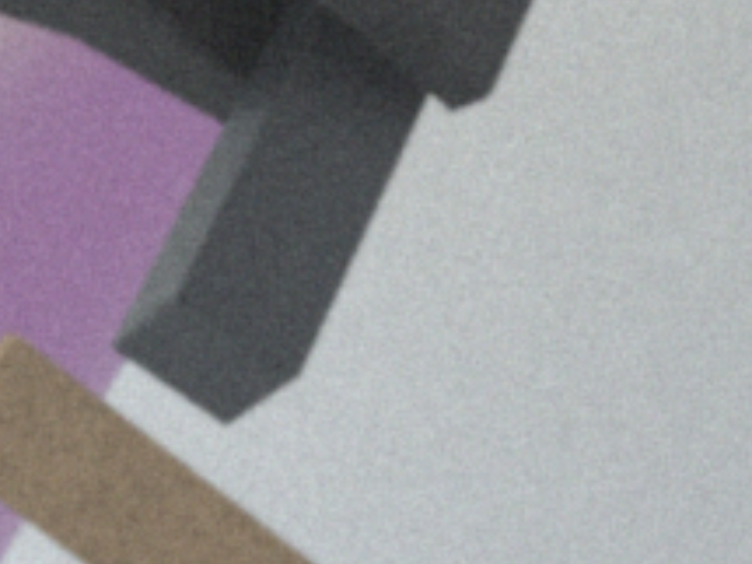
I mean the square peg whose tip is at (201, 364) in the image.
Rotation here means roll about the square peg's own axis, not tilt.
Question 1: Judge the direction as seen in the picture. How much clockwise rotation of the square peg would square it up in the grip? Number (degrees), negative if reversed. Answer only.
+13
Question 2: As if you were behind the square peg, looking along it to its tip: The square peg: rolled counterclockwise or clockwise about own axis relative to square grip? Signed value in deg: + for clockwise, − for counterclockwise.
+13
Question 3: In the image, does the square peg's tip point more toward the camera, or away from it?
Toward
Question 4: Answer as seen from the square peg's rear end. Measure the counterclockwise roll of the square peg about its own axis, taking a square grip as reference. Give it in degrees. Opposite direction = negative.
-13
